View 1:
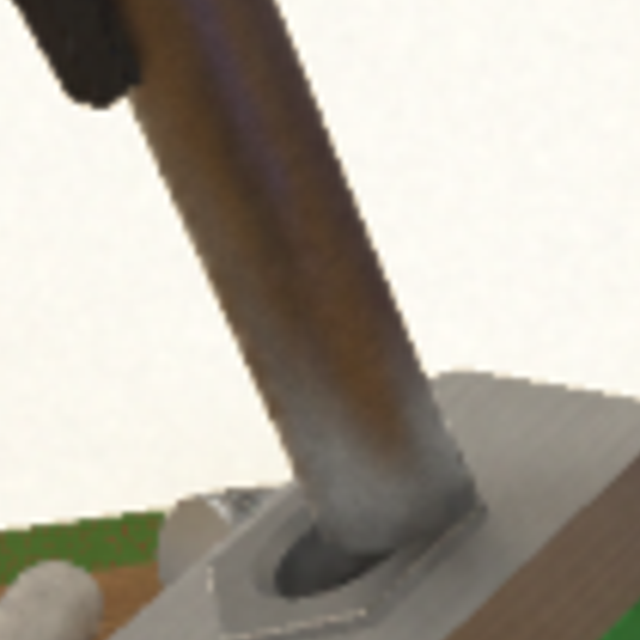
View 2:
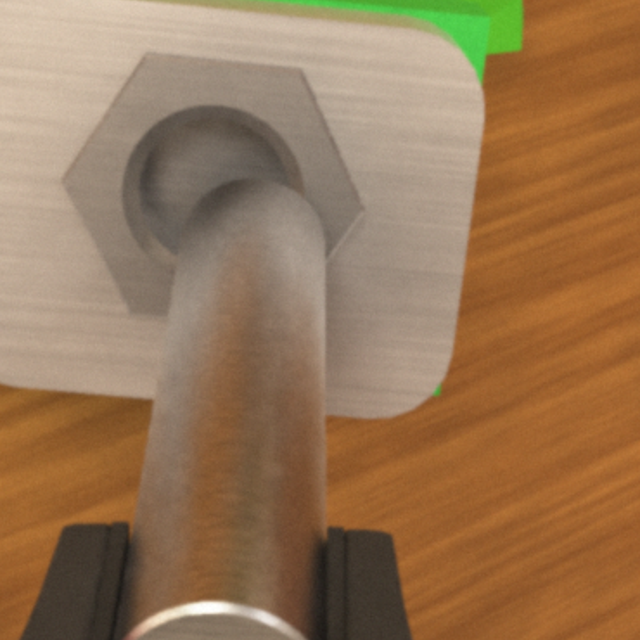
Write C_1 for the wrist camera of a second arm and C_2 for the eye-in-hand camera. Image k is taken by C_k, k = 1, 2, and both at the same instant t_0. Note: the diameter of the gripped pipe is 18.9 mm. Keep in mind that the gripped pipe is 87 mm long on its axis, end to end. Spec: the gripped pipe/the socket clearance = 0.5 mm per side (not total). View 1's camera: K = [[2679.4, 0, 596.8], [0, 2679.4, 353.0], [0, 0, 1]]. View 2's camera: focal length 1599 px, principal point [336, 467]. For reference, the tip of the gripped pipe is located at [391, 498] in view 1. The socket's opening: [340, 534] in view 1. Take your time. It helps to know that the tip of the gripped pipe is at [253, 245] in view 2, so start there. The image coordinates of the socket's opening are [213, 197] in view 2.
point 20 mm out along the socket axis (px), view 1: [263, 404]
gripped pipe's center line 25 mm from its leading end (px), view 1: [323, 338]
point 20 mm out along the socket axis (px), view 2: [204, 235]
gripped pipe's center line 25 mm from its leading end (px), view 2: [245, 338]
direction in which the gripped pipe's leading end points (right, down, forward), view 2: [-0.01, -0.56, 0.83]
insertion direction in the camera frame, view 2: [-0.02, -0.38, 0.92]
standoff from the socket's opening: 2 mm
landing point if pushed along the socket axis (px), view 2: [253, 241]
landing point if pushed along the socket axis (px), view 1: [398, 511]

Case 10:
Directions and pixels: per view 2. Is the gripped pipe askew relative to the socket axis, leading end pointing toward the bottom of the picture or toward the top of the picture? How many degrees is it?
11 degrees up

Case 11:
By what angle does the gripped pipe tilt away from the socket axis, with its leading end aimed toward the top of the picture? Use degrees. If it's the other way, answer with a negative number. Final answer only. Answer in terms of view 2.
11

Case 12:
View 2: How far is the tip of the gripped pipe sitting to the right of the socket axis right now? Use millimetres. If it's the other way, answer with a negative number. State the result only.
5

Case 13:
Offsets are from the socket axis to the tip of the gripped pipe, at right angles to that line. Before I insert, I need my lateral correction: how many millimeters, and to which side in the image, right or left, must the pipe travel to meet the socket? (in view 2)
5 mm, left

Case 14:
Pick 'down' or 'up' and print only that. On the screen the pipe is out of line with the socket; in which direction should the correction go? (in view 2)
up

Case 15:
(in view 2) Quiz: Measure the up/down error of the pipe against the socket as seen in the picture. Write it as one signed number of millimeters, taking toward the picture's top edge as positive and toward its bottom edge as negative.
-6 mm
